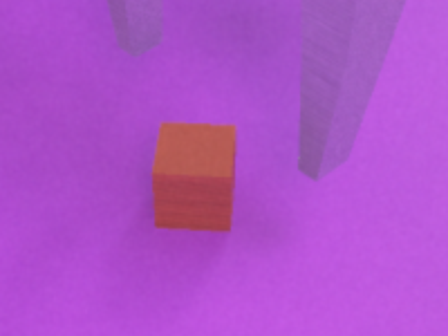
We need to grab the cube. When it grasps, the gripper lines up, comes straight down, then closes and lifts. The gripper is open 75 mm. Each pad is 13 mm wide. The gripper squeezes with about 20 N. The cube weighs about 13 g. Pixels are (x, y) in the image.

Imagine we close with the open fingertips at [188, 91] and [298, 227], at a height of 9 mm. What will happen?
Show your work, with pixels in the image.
Way in: clear.
The fingers overlap it by 15 mm from their tips.
They only catch its edge, so the first finger pushes it aside.
Answer: A finger catches its edge, and pushes it aside.
